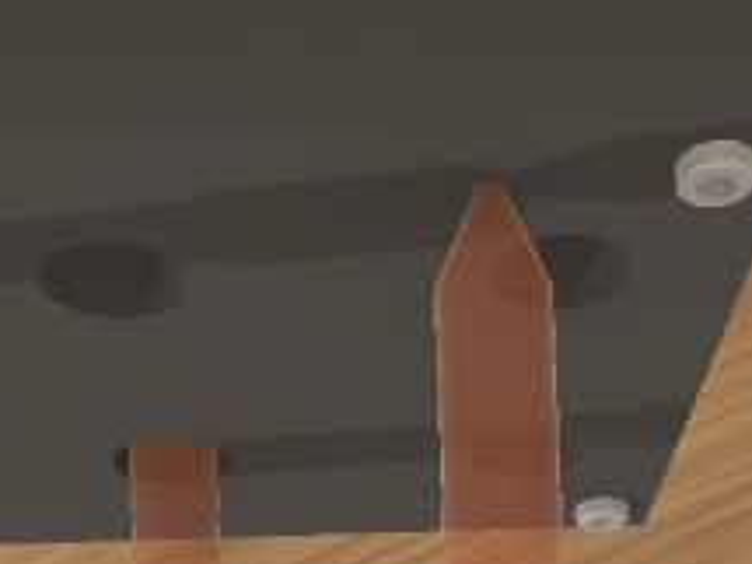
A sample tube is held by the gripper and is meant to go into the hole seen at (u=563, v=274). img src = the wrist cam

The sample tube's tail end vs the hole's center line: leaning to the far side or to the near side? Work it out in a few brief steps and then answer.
If it were straight, the sample tube would be seen about 60° from end-on
It's seen about 58° from end-on
Its tail end leans 60 - 58 = 2° to the near side, so its tip points to the far side
=> near side
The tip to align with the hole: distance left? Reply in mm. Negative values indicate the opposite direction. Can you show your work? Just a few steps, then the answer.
Tip at (490, 190), hole at (563, 274)
Gap along the axis ≈ 0.2 mm
Pushed straight in, it lands at (489, 188)
Its miss has a component of 67.8 px left
Scale that way ≈ 13.67 px/mm
Offset = 67.8 / 13.67 = 5.0 mm
=> -5.0
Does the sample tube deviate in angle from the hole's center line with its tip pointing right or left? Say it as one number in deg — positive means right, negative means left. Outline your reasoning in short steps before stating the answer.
Tip at (490, 190)
20 mm back along its center line: (500, 469)
If it were straight, that would be at (507, 473)
The difference has a component of 6.3 px left
At about 14.55 px/mm, that's 6.3 / 14.55 = 0.4 mm
Its tail end leans asin(0.4 / 20) = 1° that way, so its tip points right
=> 1
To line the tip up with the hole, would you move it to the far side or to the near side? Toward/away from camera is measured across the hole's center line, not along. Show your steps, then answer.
Tip at (490, 190), hole at (563, 274)
Gap along the axis ≈ 0.2 mm
Pushed straight in, it lands at (489, 188)
Its miss has a component of 91.1 px to the near side
Scale that way ≈ 7.26 px/mm
Offset = 91.1 / 7.26 = 12.5 mm
=> far side
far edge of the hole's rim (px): (564, 309)
